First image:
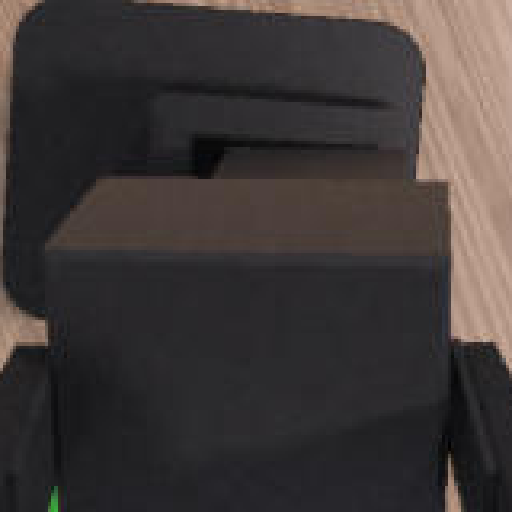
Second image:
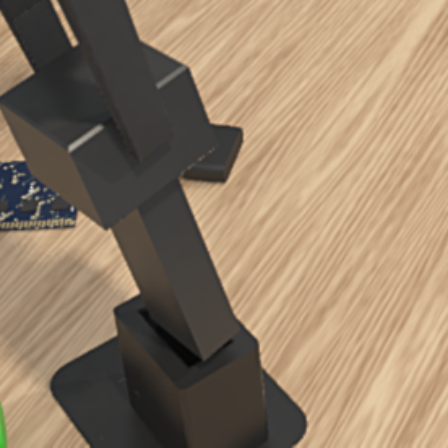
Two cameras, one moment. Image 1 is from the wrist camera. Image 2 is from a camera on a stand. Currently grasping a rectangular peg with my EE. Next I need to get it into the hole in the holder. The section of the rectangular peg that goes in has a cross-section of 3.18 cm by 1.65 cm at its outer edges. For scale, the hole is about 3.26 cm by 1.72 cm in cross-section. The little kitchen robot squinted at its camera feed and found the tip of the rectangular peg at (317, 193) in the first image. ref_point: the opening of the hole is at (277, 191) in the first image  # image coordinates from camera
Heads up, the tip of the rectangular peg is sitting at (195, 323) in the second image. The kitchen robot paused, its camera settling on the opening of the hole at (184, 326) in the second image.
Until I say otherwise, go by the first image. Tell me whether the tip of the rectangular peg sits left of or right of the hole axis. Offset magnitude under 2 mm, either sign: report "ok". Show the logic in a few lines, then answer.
Tip at (317, 193), hole at (277, 191)
Gap along the axis ≈ 6.3 mm
Pushed straight in, it lands at (315, 190)
Its miss has a component of 37.5 px right
Scale that way ≈ 5.44 px/mm
Offset = 37.5 / 5.44 = 6.9 mm
Answer: Right
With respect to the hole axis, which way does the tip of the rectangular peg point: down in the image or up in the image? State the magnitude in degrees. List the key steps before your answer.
Tip at (317, 193)
50 mm back along its center line: (293, 279)
If it were straight, that would be at (334, 228)
The difference has a component of 52.2 px down in the image
At about 6.7 px/mm, that's 52.2 / 6.7 = 7.8 mm
Its tail end leans asin(7.8 / 50) = 9° that way, so its tip points up in the image
Answer: Up, 9°
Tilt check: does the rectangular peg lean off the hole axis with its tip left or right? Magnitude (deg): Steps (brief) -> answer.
Tip at (317, 193)
50 mm back along its center line: (293, 279)
If it were straight, that would be at (334, 228)
The difference has a component of 40.6 px left
At about 6.76 px/mm, that's 40.6 / 6.76 = 6.0 mm
Its tail end leans asin(6.0 / 50) = 7° that way, so its tip points right
Answer: Right, 7°
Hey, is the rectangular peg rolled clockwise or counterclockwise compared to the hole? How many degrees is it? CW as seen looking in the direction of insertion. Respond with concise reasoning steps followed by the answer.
Across its tip, its midline runs from (229, 192) to (405, 194)
Matched to the hole, that would run from (229, 184) to (405, 202)
So it's rolled about 5° counterclockwise
Answer: Counterclockwise, 5°
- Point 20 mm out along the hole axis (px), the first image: (280, 203)
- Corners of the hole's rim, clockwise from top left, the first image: (192, 137), (370, 151), (361, 244), (185, 231)
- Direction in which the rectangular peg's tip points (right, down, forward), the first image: [0.09, -0.29, 0.95]
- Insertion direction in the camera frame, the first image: [-0.03, -0.14, 0.99]
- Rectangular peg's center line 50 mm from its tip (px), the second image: (150, 220)
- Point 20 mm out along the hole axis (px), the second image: (178, 285)
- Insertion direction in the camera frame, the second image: [0.04, 0.85, 0.52]
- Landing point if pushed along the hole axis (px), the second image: (197, 336)
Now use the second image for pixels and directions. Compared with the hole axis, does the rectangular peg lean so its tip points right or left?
Right
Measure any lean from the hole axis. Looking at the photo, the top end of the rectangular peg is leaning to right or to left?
left
